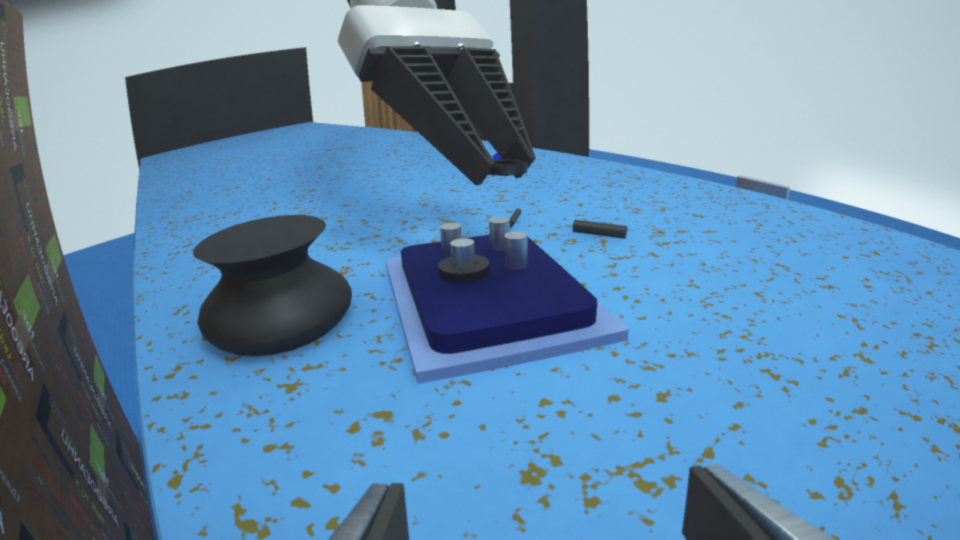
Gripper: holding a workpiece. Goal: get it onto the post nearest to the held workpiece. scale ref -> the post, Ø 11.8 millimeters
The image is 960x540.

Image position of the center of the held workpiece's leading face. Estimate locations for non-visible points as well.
(504, 171)
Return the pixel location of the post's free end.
(499, 219)
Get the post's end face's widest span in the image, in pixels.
21 px
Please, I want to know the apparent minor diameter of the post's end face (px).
6 px
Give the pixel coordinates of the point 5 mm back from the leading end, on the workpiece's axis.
(504, 163)
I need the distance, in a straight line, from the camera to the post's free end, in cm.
28.0 cm
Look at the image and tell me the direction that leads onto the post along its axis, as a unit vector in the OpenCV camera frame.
[0.05, 0.92, 0.39]
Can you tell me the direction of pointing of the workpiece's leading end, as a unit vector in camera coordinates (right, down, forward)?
[0.02, 0.93, 0.36]
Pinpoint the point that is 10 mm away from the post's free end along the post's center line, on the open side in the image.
(498, 202)
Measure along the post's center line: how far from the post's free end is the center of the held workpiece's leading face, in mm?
27 mm
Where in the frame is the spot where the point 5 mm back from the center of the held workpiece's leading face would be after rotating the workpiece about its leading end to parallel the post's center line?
(504, 163)
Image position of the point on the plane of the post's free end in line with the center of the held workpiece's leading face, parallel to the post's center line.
(505, 217)
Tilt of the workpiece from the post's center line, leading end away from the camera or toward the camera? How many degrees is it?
Toward, 2.4°
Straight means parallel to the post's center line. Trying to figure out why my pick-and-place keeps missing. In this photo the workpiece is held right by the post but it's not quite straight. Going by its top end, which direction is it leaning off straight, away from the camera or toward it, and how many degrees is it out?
Away from the camera, 2.4°
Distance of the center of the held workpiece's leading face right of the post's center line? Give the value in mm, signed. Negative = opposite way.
+4
